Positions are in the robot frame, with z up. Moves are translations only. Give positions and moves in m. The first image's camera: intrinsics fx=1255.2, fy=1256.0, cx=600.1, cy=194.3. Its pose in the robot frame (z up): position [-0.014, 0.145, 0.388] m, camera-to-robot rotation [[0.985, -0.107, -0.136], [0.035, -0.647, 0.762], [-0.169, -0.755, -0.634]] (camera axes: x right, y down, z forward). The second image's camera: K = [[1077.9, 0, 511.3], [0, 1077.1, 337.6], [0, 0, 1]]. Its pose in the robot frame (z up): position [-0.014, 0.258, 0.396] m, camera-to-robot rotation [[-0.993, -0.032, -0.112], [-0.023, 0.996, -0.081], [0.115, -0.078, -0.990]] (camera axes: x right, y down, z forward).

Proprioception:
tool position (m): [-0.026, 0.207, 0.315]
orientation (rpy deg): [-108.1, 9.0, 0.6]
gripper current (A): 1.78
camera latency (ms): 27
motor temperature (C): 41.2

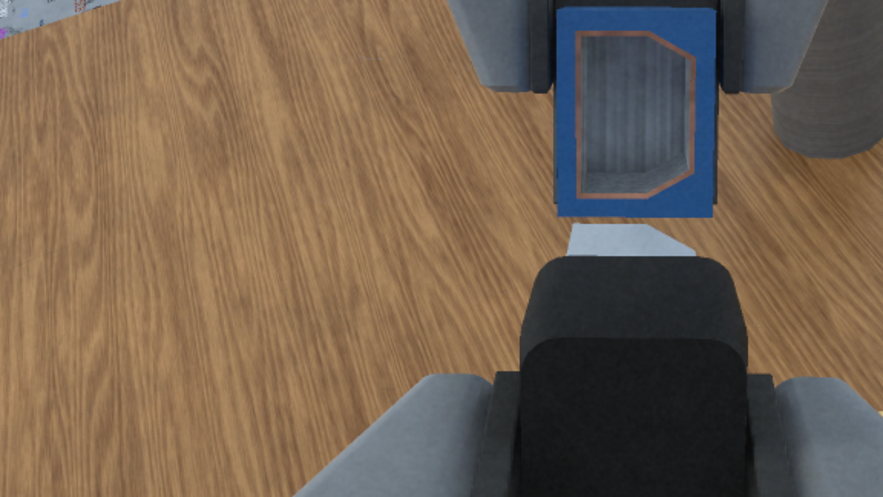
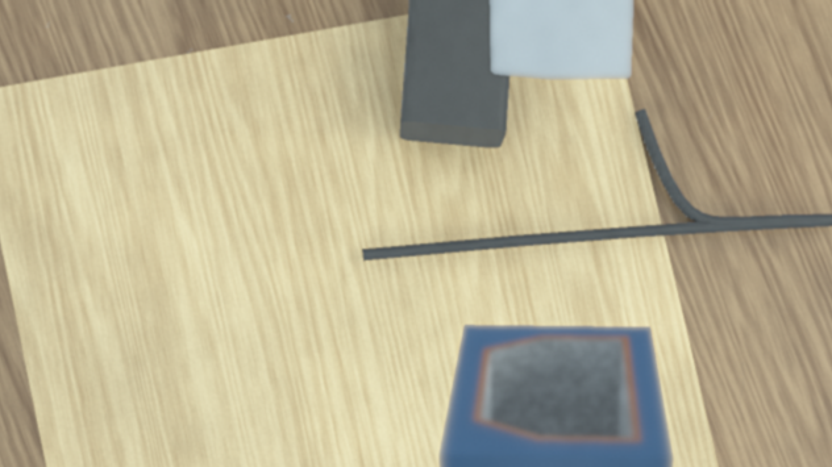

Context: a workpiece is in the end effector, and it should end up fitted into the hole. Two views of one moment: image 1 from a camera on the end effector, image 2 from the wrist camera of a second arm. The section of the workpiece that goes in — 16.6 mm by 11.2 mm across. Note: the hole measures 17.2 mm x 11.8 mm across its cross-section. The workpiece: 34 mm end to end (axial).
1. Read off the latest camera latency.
27 ms
